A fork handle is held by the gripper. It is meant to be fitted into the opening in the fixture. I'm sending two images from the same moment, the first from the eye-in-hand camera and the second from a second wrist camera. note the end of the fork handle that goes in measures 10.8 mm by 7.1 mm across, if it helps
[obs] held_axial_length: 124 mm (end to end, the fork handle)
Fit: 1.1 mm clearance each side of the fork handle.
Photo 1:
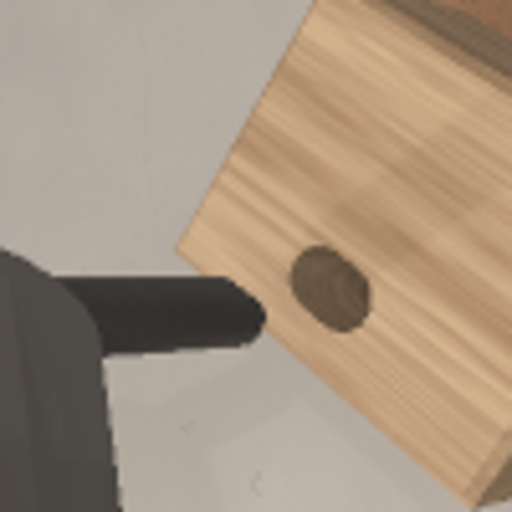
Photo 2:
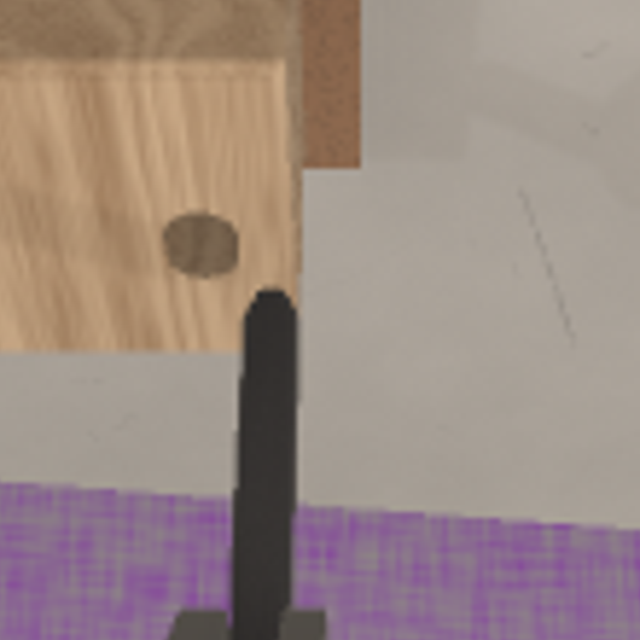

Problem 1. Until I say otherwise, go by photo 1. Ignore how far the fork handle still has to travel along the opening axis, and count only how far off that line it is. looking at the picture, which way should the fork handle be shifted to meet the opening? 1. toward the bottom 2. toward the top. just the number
2
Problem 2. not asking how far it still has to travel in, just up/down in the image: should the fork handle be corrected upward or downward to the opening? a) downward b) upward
b
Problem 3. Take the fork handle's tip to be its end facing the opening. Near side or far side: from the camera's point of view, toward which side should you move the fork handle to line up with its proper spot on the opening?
Near side
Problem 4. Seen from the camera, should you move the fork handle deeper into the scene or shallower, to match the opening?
Shallower
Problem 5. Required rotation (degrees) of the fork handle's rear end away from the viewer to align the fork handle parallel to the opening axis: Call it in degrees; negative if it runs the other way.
0
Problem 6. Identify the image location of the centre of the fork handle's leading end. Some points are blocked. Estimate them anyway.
[247, 310]
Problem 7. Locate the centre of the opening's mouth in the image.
[329, 288]
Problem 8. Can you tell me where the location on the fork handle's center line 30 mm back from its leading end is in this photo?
[107, 316]
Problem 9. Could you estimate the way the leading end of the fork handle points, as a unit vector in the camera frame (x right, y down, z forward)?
[0.66, 0.09, 0.74]
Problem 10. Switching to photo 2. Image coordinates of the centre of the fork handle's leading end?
[272, 302]
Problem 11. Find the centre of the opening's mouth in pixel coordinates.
[202, 246]
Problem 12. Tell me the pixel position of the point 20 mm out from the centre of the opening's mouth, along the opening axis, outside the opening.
[192, 378]
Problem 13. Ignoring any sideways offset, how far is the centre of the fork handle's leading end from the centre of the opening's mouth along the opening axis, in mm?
4 mm
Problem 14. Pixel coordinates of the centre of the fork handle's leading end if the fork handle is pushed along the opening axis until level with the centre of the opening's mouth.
[273, 280]
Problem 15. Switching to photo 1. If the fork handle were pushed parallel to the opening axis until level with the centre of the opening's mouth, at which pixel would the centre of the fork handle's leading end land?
[261, 309]
